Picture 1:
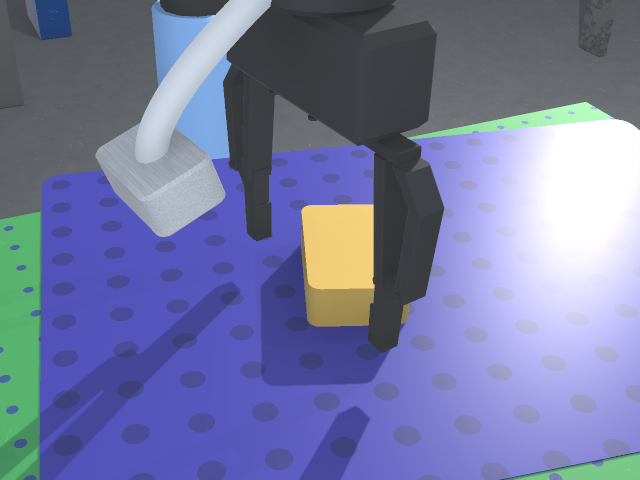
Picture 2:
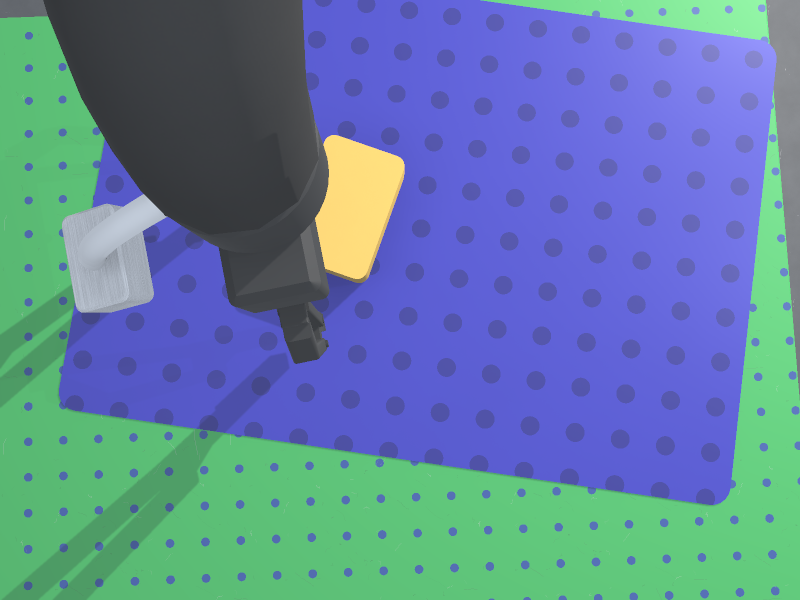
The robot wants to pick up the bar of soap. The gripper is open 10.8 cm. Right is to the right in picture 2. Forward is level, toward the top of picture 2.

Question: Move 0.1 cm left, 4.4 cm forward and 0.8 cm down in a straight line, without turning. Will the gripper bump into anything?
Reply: Yes.
